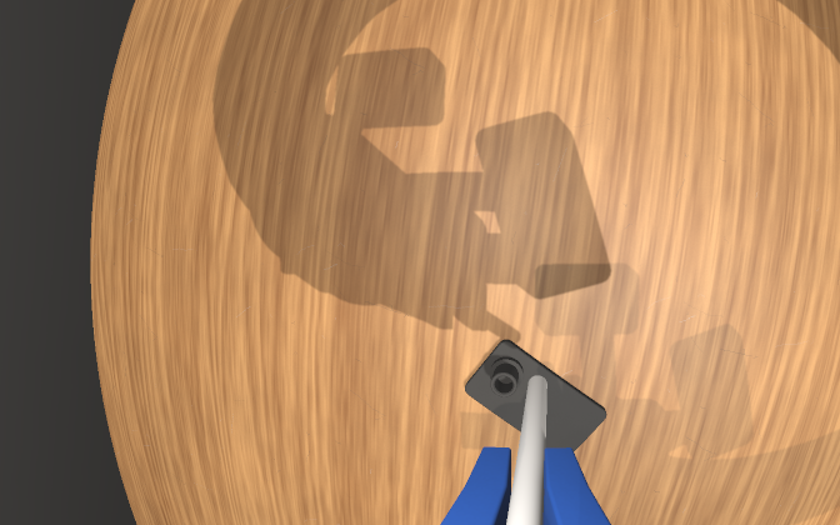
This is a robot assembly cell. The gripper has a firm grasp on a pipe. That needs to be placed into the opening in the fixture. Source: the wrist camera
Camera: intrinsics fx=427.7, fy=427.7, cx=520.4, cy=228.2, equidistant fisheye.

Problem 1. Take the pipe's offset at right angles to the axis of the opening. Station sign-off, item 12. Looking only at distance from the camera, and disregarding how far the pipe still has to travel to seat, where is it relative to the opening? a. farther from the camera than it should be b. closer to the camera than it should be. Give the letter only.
b
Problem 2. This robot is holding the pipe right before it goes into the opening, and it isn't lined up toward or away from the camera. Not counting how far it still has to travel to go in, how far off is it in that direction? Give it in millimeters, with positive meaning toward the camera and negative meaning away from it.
+11.6 mm
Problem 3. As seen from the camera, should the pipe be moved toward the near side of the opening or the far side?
far
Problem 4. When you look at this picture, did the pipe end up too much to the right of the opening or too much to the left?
right
